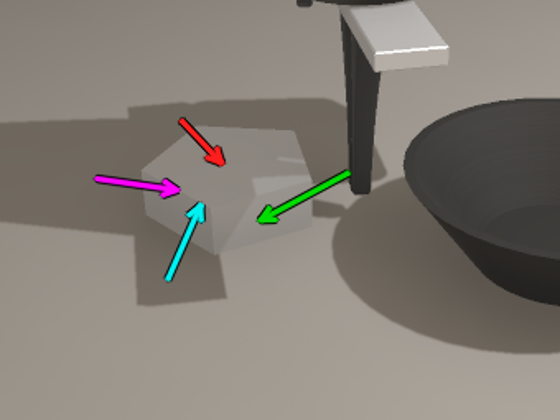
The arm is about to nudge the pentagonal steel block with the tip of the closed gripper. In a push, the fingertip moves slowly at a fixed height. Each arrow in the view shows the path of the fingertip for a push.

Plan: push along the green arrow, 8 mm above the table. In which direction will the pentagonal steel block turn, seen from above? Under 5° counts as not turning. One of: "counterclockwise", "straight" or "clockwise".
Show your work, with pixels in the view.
The push goes from (348, 173) to (260, 220).
In the view, it goes mostly left.
The center of mass is at (231, 184). Projected to the push's height, it's at (232, 188).
The push's line passes below the center of mass.
Pushing left, below the center of mass, turns it clockwise.
Answer: clockwise
